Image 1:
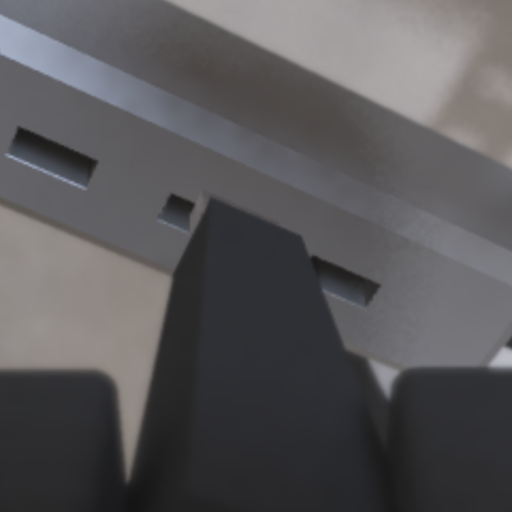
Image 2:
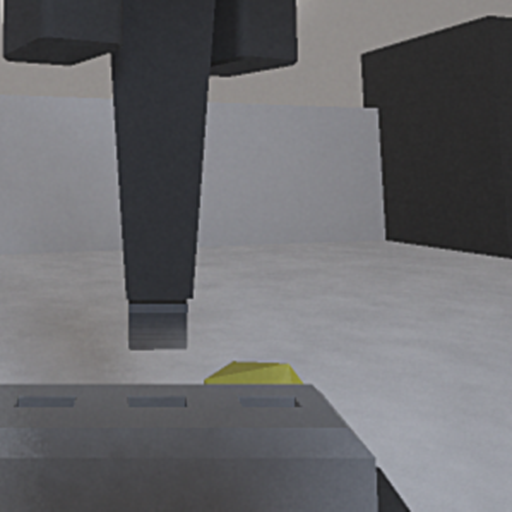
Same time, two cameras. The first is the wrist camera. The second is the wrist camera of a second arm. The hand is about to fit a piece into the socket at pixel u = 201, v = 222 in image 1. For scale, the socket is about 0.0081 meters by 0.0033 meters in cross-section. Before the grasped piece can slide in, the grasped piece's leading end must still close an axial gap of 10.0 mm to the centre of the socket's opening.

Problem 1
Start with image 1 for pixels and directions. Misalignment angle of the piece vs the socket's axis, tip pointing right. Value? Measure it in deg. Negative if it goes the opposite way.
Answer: -2
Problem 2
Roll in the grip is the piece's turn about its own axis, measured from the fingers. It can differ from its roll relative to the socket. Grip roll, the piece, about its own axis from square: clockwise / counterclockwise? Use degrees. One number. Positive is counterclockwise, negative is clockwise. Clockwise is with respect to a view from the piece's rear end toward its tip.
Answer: -26
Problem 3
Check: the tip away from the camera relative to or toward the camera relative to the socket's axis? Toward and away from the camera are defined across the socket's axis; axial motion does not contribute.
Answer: Toward
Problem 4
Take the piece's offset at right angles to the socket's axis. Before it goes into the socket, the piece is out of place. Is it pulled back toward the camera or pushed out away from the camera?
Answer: Pulled back
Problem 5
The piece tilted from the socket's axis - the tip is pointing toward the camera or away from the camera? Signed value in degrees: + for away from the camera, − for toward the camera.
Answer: 6
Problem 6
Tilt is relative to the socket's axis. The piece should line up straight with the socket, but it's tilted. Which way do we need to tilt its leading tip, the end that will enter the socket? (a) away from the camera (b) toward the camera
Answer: b
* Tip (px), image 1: [234, 217]
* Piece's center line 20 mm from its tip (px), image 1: [241, 328]
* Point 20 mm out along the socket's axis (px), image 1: [190, 339]
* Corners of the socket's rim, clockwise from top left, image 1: [171, 193], [244, 226], [230, 250], [157, 219]
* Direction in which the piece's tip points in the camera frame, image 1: [-0.06, -0.49, 0.87]
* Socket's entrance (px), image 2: [157, 401]
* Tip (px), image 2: [157, 345]
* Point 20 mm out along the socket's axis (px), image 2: [156, 256]
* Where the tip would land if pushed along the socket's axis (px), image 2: [157, 425]
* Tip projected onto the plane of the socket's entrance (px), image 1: [237, 166]
